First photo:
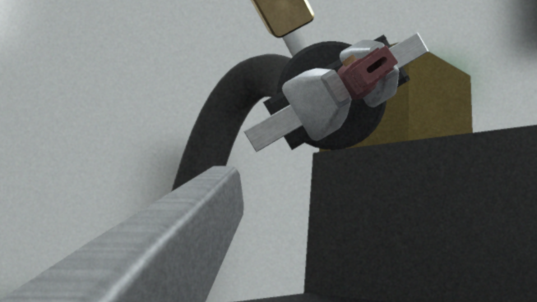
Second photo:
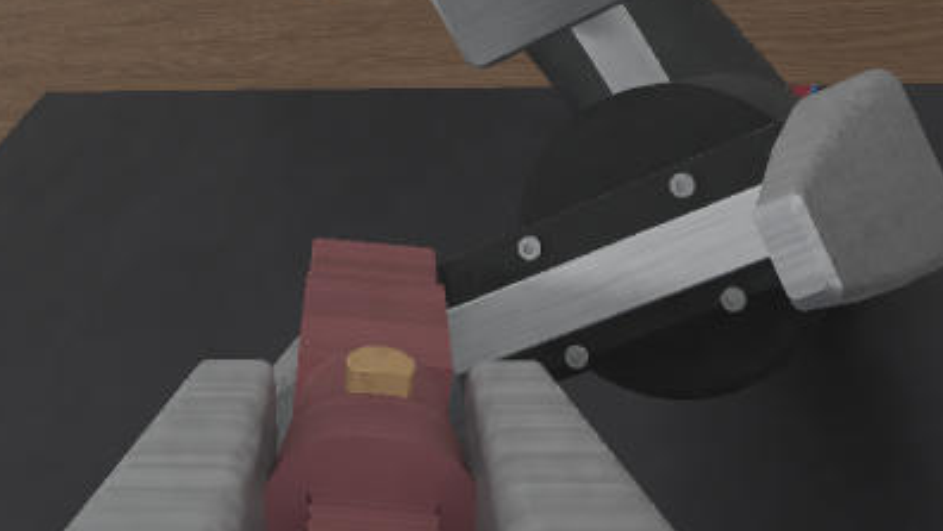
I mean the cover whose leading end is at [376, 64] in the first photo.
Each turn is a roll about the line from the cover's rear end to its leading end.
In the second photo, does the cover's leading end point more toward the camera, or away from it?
Away

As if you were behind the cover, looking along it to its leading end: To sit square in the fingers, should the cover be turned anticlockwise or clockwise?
Anticlockwise
